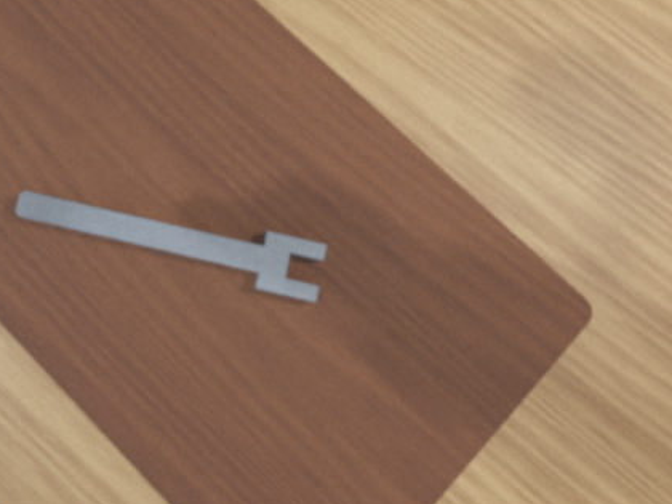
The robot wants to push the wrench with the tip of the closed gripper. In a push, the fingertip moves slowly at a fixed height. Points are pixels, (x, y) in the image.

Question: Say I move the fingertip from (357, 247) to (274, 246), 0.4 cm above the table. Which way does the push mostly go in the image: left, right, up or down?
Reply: left

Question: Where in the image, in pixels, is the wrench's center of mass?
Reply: (181, 241)

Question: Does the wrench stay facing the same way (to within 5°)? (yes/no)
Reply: yes
